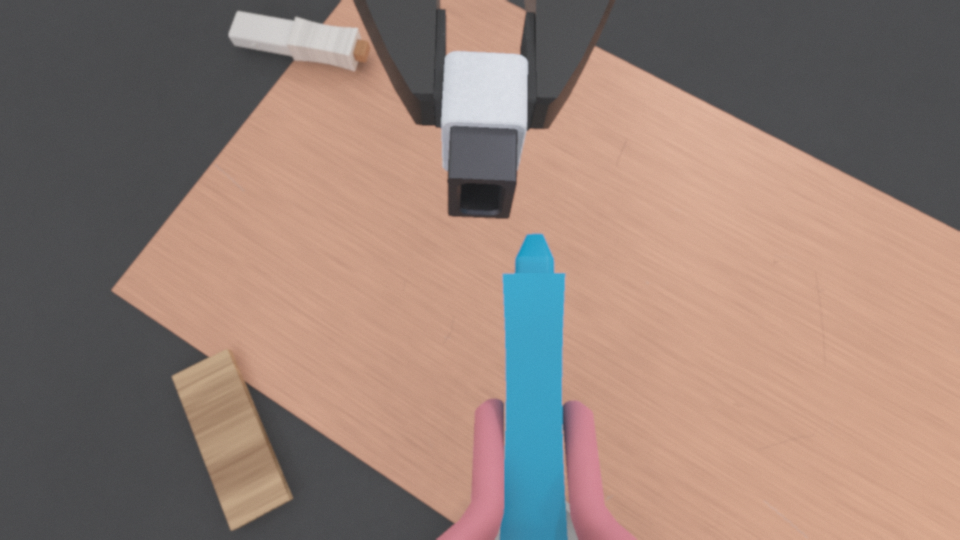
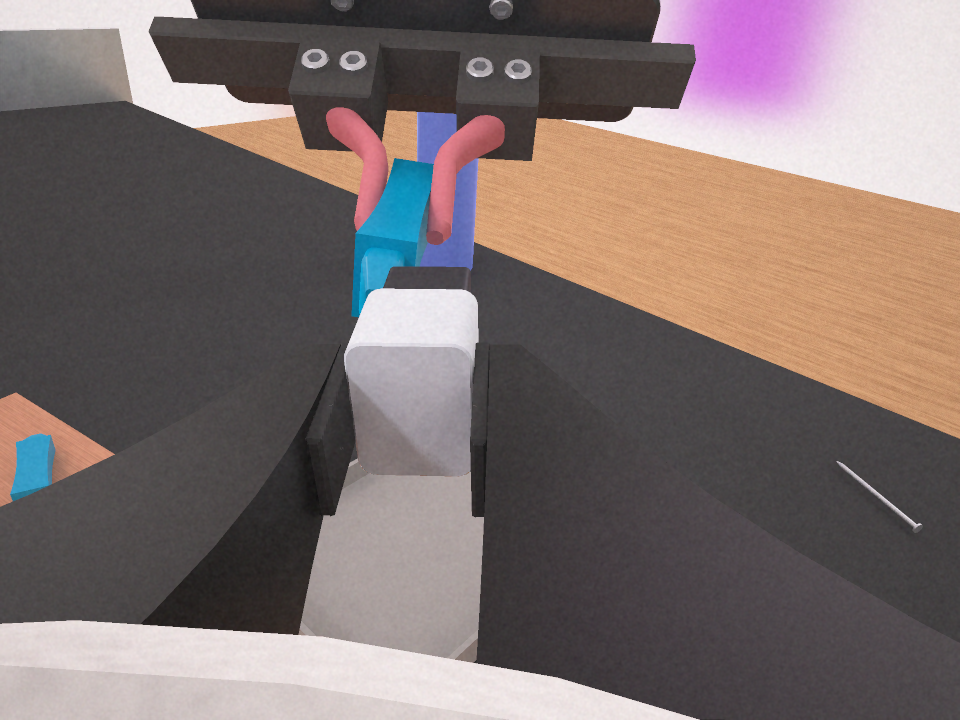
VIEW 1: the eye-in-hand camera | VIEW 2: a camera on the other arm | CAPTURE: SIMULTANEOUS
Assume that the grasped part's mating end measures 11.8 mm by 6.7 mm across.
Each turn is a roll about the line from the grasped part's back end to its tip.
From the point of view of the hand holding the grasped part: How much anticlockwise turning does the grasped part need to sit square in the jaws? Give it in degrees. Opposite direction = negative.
-6
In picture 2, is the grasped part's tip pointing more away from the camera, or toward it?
toward
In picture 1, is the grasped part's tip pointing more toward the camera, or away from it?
away
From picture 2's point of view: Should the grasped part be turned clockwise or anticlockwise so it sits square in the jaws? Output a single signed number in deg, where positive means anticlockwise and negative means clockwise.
6
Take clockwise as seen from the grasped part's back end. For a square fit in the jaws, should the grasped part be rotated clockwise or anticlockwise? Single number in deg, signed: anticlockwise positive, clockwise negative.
-6
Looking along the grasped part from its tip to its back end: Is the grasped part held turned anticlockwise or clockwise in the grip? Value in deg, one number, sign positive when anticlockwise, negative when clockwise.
-6
